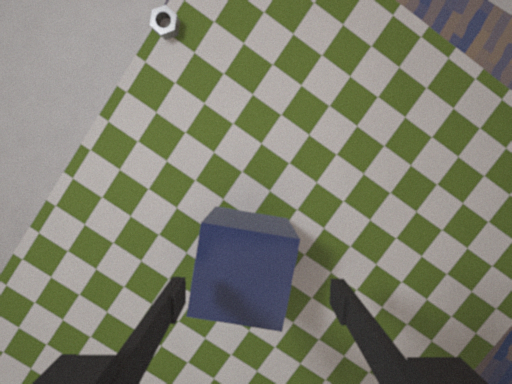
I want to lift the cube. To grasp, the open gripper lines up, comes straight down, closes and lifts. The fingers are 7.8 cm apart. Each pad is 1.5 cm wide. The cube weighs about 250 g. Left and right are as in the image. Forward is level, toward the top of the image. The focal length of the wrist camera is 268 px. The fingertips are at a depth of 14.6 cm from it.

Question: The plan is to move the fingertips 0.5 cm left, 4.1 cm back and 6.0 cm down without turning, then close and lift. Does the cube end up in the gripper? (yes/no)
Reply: no

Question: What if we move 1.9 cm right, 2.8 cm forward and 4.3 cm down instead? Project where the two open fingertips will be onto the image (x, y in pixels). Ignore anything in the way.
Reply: (227, 221) and (340, 223)

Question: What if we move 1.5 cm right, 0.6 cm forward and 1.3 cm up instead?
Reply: (209, 291) and (368, 293)
